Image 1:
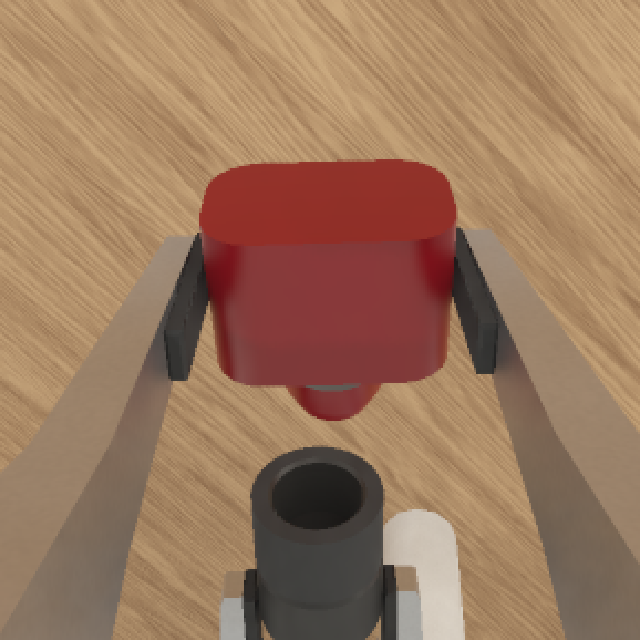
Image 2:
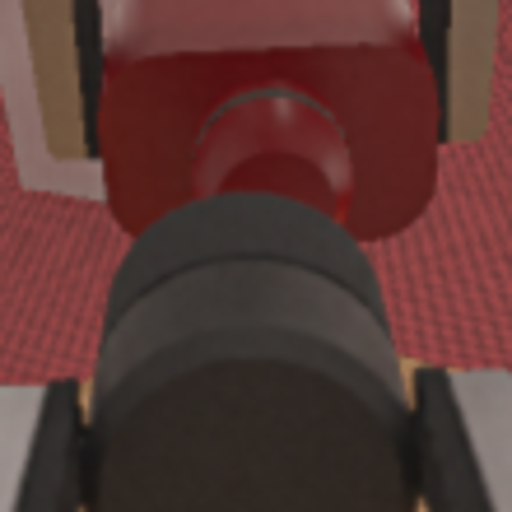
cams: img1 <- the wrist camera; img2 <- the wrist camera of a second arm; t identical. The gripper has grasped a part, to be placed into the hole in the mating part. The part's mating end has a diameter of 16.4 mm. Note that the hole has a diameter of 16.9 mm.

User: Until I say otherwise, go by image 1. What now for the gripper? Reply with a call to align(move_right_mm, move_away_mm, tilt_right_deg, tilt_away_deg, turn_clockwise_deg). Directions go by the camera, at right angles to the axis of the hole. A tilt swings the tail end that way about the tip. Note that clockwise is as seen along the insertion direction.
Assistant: align(-3.4, 2.6, 1, 7, 0)
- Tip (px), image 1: (333, 394)
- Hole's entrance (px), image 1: (317, 491)
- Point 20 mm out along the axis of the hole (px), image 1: (314, 403)
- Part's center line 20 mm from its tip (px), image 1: (330, 300)
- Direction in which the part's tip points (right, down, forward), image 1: [0.03, 0.86, 0.52]
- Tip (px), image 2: (275, 206)
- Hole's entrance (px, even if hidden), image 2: (245, 326)
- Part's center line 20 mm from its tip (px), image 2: (267, 125)
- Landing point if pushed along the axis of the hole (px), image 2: (283, 297)
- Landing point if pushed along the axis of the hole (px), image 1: (335, 501)
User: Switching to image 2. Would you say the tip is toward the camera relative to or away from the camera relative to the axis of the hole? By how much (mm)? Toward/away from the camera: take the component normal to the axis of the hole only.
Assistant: 2 mm toward
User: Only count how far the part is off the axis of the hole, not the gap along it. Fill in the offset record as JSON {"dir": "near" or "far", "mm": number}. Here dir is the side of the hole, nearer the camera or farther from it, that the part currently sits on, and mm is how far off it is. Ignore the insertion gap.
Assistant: {"dir": "near", "mm": 2}
